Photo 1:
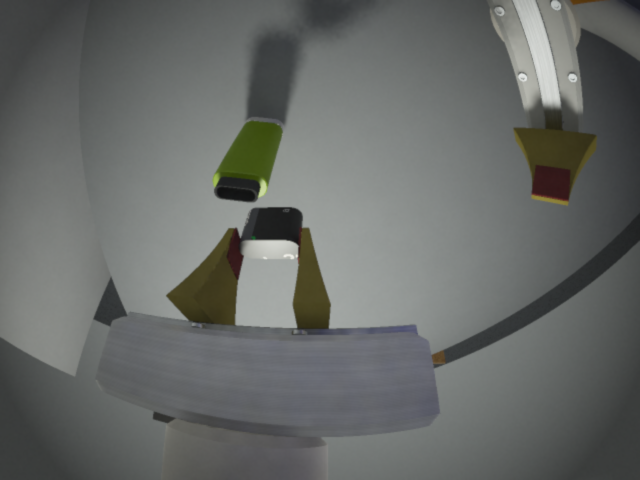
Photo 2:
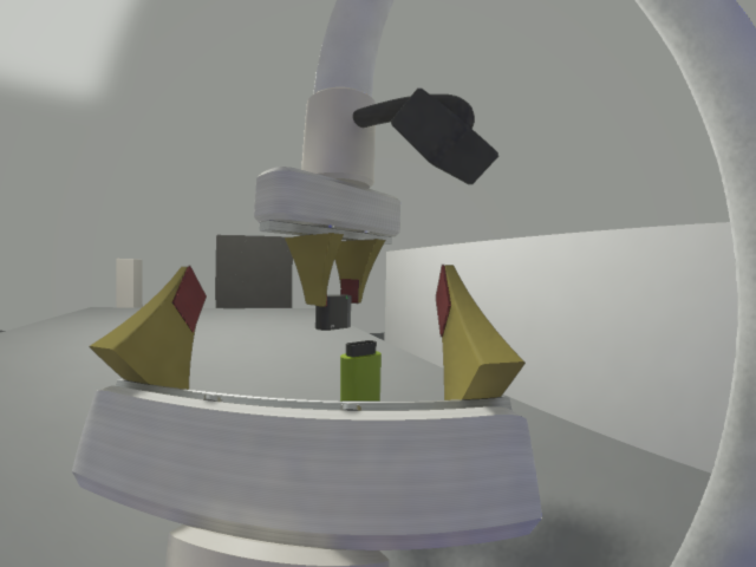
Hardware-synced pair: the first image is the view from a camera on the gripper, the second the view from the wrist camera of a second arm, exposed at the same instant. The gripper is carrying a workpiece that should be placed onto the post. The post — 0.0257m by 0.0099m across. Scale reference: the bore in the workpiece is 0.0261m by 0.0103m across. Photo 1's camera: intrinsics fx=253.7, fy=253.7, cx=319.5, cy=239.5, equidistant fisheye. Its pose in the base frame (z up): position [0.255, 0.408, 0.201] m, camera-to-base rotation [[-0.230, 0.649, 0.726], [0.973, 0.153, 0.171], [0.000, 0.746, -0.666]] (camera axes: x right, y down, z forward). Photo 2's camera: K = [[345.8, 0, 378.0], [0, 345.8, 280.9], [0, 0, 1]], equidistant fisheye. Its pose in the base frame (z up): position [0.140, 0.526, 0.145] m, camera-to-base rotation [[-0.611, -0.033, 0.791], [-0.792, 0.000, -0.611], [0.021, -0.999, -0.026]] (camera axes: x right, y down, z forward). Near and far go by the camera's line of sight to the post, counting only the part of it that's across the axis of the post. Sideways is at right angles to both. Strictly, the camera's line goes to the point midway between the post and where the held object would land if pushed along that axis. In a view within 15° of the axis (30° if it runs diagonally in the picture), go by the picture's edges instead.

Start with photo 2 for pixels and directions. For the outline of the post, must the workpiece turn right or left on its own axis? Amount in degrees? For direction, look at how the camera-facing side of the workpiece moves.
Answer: 11.1° left

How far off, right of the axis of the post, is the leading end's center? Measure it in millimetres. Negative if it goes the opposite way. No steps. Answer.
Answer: -20

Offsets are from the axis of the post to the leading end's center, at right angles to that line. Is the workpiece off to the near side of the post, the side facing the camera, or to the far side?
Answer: near

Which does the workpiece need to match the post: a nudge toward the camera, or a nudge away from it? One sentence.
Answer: It needs a nudge away from the camera.

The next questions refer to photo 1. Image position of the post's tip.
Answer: [235, 194]

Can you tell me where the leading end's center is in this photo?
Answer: [275, 216]

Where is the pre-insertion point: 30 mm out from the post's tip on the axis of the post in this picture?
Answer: [221, 233]

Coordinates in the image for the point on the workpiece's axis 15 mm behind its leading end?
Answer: [271, 237]

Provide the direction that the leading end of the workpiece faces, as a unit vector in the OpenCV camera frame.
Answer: [0.01, -0.74, 0.67]

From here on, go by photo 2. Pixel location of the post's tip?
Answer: [361, 342]

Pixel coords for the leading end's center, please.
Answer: [333, 328]

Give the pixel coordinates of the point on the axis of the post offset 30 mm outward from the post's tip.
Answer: [362, 302]

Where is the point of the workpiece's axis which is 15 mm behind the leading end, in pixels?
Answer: [333, 306]

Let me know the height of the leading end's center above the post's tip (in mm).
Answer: 13

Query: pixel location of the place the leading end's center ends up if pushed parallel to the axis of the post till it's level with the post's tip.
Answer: [333, 346]

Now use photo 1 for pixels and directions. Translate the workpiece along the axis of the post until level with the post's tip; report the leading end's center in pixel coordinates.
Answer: [278, 200]
